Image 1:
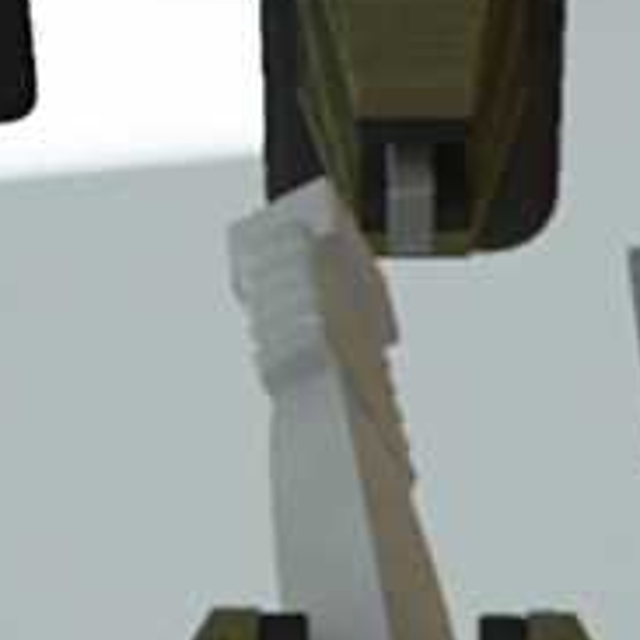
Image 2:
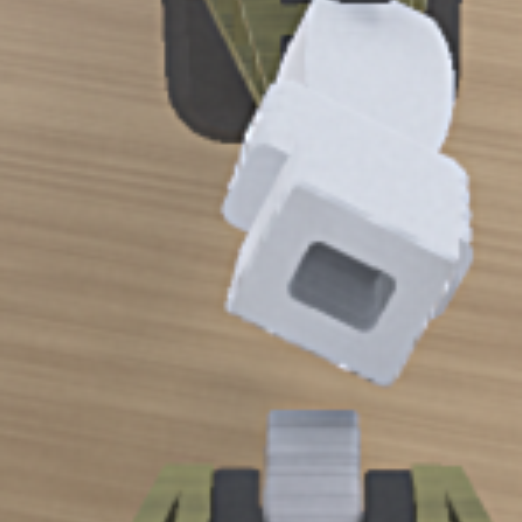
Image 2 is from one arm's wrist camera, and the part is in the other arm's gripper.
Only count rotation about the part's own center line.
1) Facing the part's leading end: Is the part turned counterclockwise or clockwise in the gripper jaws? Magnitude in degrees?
clockwise, 27°
